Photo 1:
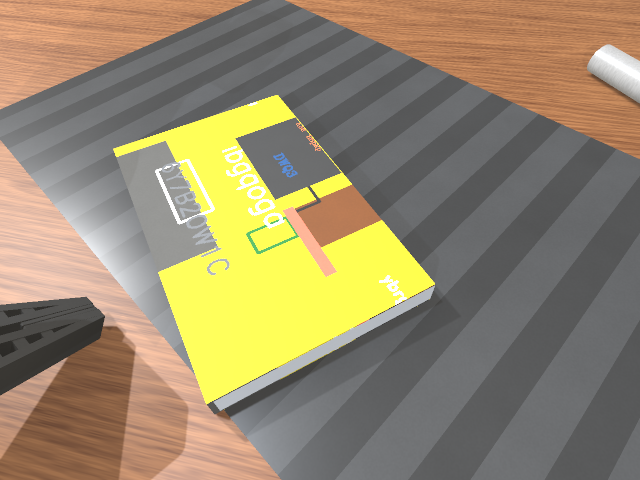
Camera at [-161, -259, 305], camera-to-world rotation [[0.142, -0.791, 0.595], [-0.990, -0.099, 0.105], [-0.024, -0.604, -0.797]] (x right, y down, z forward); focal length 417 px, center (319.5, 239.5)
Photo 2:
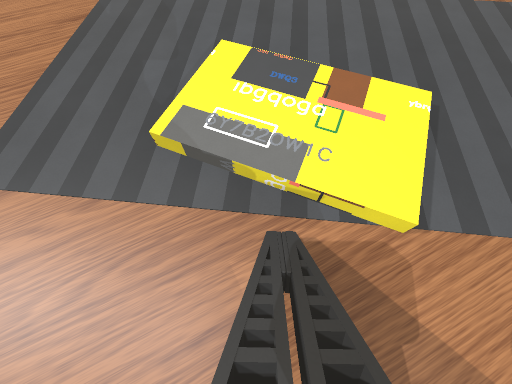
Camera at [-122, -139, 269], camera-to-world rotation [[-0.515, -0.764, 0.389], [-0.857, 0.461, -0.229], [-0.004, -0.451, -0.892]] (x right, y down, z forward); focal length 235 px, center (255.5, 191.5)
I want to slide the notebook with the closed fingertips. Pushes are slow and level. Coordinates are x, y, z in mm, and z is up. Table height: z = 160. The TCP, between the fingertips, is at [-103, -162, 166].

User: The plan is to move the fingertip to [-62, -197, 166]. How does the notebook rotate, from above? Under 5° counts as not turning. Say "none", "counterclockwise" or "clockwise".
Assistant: none

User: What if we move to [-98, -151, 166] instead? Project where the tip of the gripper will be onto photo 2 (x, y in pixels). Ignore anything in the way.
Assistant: [253, 243]

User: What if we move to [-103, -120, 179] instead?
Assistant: [184, 290]

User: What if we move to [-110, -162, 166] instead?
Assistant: [288, 253]
